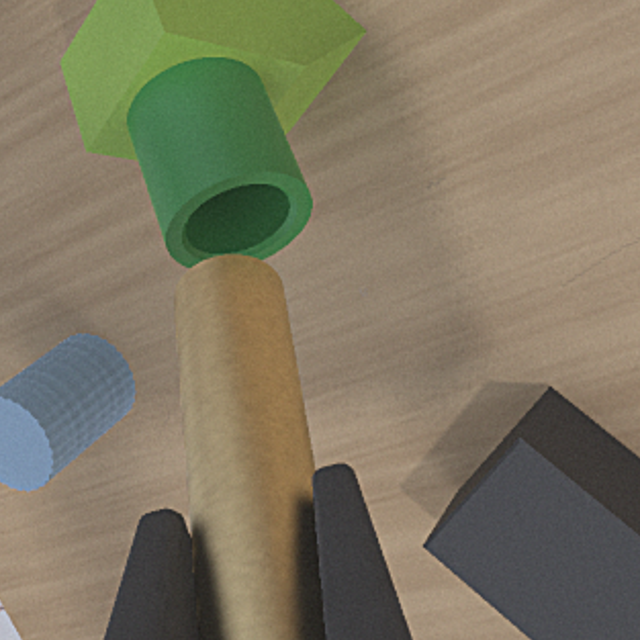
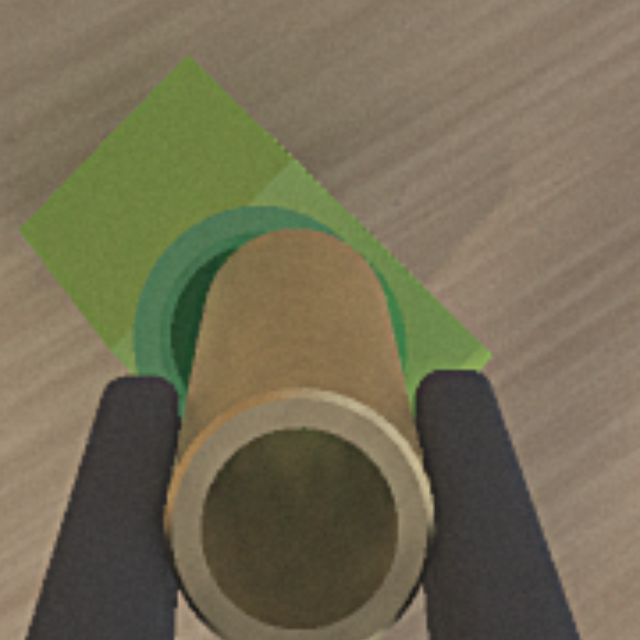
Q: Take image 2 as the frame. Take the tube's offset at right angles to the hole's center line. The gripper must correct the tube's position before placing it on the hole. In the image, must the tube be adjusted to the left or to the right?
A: To the left
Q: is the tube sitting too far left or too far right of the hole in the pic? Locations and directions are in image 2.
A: too far right
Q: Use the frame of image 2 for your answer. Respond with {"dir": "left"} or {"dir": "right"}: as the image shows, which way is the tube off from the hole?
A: {"dir": "right"}
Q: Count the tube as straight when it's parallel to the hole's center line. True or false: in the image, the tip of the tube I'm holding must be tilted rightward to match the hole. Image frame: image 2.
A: True
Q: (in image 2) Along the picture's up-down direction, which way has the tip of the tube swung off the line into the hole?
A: Upward
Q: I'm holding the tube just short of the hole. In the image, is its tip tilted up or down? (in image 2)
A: Up
